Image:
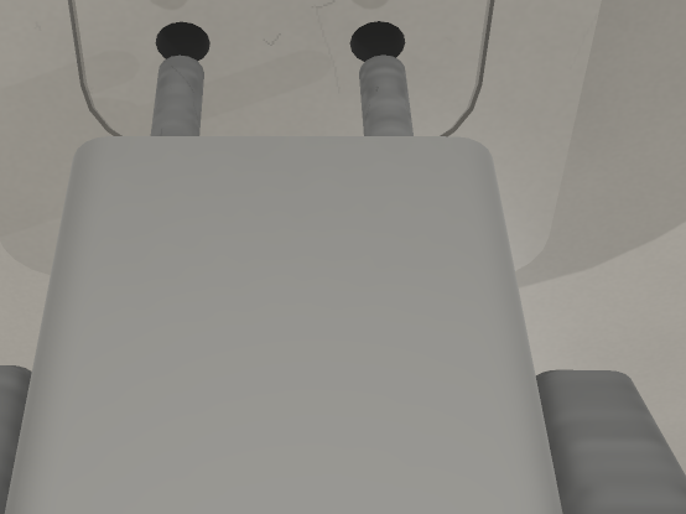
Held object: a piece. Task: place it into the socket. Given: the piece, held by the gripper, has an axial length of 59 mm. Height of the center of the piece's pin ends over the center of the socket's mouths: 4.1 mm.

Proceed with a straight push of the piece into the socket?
Yes. It's lined up and straight, so push it straight in.
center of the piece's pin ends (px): (281, 69)
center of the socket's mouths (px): (279, 43)
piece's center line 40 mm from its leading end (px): (281, 446)
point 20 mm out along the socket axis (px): (279, 191)
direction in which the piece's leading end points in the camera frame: [0.03, -0.65, 0.76]
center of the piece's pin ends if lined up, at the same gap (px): (279, 70)
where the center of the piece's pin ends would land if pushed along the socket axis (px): (281, 42)
